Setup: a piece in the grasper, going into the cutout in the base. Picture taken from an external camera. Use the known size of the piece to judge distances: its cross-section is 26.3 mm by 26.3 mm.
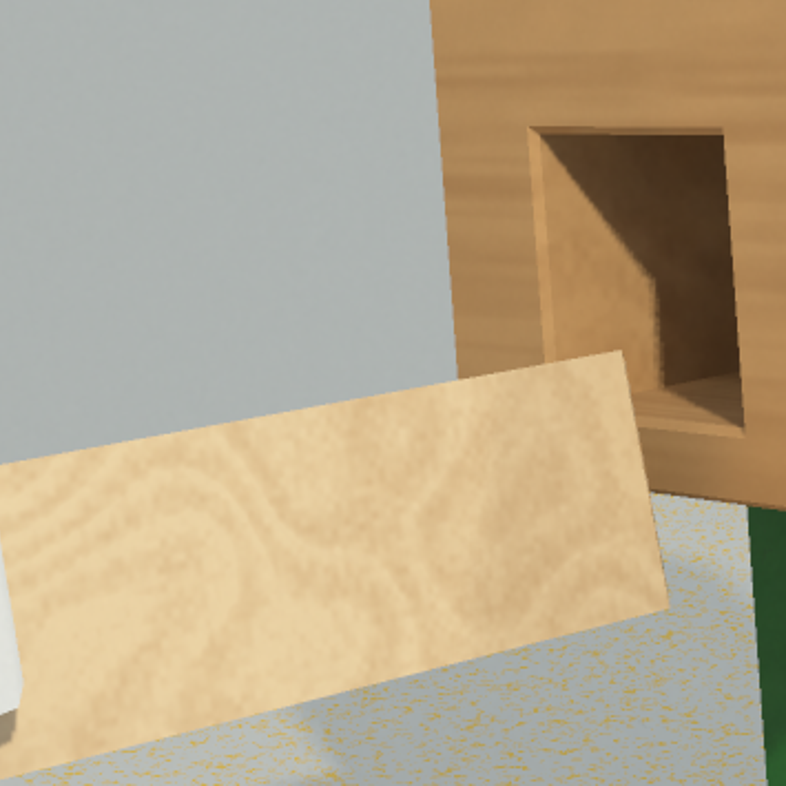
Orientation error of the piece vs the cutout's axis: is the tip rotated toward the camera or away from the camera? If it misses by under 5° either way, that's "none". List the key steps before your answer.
Tip at (574, 488)
50 mm back along its center line: (167, 577)
If it were straight, that would be at (167, 579)
The difference has a component of 0.8 px toward the camera
At about 5.55 px/mm, that's 0.8 / 5.55 = 0.1 mm
Its rear end leans asin(0.1 / 50) = 0° that way
Answer: none

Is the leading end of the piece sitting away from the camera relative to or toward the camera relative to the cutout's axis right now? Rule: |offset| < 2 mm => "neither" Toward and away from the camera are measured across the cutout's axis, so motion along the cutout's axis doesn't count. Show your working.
Tip at (574, 488), cutout at (632, 277)
Gap along the axis ≈ 8.1 mm
Pushed straight in, it lands at (633, 475)
Its miss has a component of 37.1 px away from the camera
Scale that way ≈ 6.03 px/mm
Offset = 37.1 / 6.03 = 6.2 mm
Answer: away

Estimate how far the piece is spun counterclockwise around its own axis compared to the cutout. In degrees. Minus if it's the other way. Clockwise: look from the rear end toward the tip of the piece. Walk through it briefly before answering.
Across its tip, its midline runs from (553, 375) to (595, 602)
Matched to the cutout, that would run from (566, 374) to (582, 602)
So it's rolled about 10° counterclockwise
Answer: 10

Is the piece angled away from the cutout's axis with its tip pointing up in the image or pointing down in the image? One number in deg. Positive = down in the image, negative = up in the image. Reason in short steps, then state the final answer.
Tip at (574, 488)
50 mm back along its center line: (167, 577)
If it were straight, that would be at (167, 579)
The difference has a component of 1.6 px up in the image
At about 10.72 px/mm, that's 1.6 / 10.72 = 0.1 mm
Its rear end leans asin(0.1 / 50) = 0° that way
Answer: 0

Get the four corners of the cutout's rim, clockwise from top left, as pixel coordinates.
(532, 134), (717, 136), (738, 429), (553, 409)

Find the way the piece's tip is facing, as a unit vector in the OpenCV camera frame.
[0.76, -0.07, 0.65]

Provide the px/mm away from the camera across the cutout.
6.1
